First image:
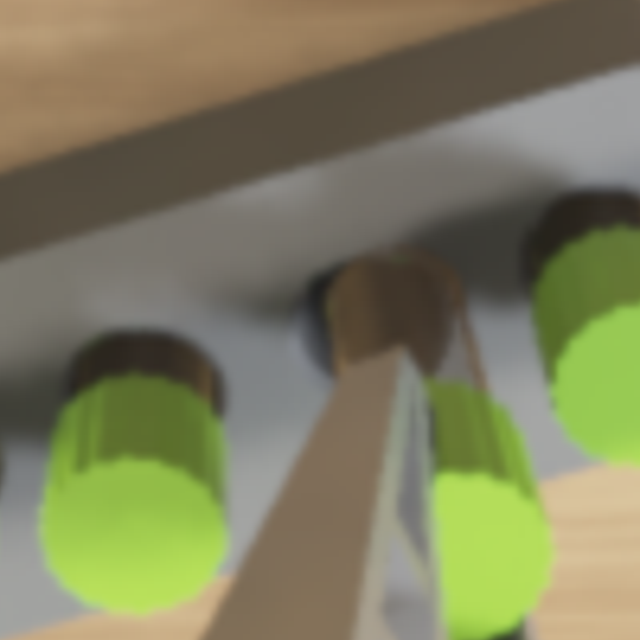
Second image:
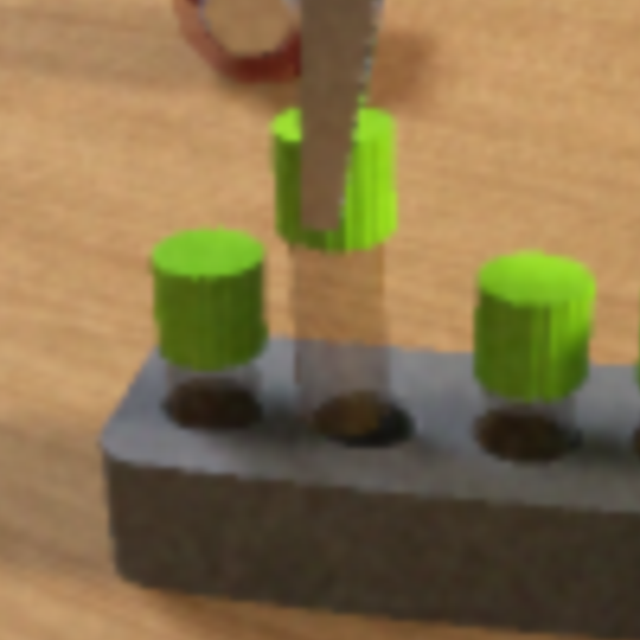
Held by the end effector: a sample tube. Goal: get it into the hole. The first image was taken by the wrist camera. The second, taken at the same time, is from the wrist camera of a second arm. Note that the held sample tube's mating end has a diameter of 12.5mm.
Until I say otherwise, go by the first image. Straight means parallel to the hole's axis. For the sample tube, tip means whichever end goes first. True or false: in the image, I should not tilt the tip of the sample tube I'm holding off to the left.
True
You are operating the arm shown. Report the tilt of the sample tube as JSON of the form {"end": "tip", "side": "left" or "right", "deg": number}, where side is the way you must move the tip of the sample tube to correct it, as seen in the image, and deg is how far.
{"end": "tip", "side": "right", "deg": 1.6}
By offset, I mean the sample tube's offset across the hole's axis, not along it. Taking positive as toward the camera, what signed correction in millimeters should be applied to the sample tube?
-3.5 mm
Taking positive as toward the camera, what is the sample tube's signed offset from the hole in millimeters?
+3.5 mm
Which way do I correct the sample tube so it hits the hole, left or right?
left
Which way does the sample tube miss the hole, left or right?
right
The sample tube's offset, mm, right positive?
2.6 mm
